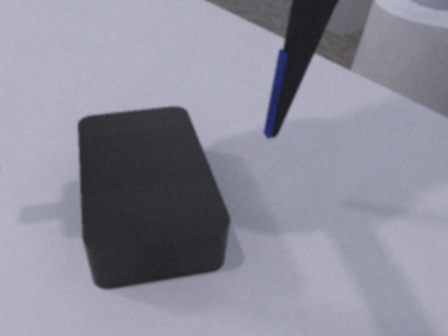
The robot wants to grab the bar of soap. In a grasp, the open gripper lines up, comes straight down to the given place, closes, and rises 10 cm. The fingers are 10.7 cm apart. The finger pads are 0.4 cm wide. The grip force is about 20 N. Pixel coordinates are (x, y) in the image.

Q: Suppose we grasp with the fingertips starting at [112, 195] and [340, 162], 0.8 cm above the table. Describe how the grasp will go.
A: A finger hits the bar of soap on the way in.
